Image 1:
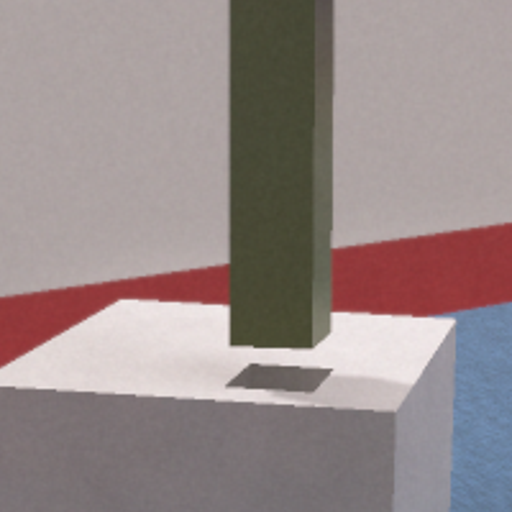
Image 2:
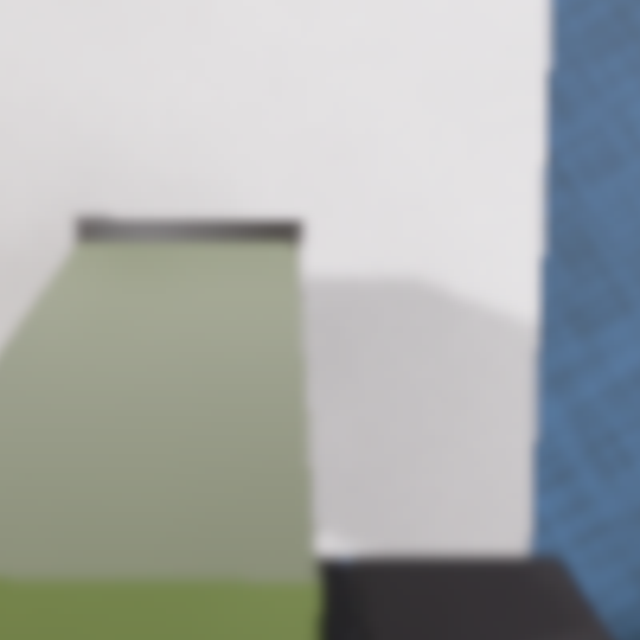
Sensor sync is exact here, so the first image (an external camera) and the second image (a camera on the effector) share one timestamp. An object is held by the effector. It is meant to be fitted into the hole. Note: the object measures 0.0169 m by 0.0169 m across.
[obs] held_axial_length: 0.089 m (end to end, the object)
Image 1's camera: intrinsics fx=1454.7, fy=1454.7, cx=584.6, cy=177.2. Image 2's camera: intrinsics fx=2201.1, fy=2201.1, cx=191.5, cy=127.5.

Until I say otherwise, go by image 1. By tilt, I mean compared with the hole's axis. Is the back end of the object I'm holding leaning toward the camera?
No.
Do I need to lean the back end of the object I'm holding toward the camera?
Yes.
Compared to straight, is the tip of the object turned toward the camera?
Yes
